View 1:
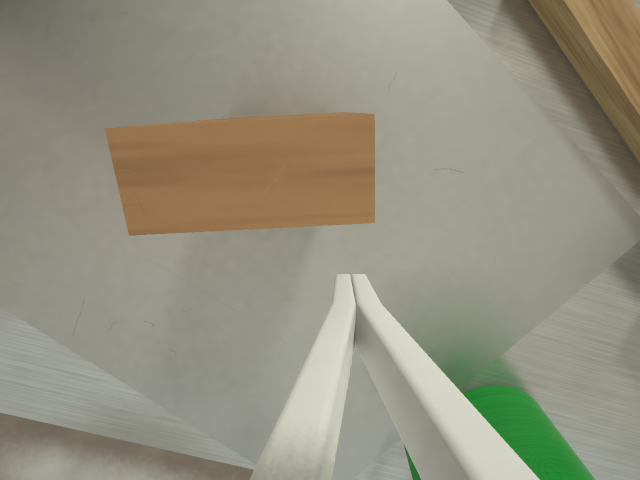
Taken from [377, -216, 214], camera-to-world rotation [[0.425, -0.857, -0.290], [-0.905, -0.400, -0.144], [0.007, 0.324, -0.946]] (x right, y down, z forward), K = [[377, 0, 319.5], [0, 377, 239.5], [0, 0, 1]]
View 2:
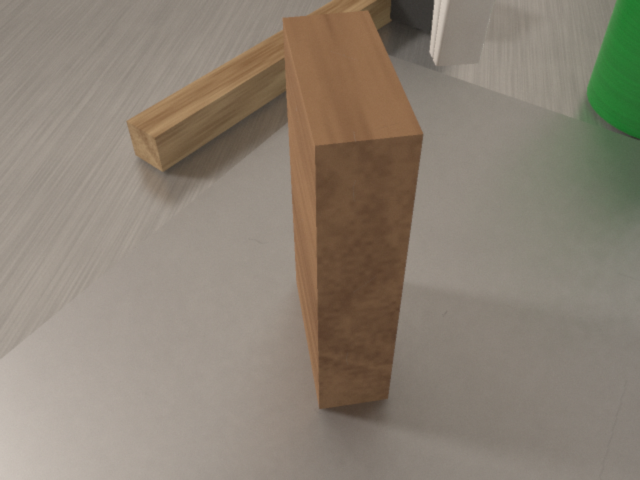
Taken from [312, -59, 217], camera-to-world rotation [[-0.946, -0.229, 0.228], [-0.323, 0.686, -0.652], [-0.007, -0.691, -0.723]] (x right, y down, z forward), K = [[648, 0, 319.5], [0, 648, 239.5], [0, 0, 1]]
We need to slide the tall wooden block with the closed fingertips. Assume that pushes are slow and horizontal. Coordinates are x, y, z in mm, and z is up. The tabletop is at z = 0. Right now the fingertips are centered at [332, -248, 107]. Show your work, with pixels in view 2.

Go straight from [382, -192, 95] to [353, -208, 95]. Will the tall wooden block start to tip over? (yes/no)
Center of mass: [341, 229]
Path: [243, 162] to [352, 150]
The push is 95 mm up, and the edge of the base is 13 mm past the center of mass.
Tipping takes table friction over about 0.1, and most tables have more.
Answer: yes
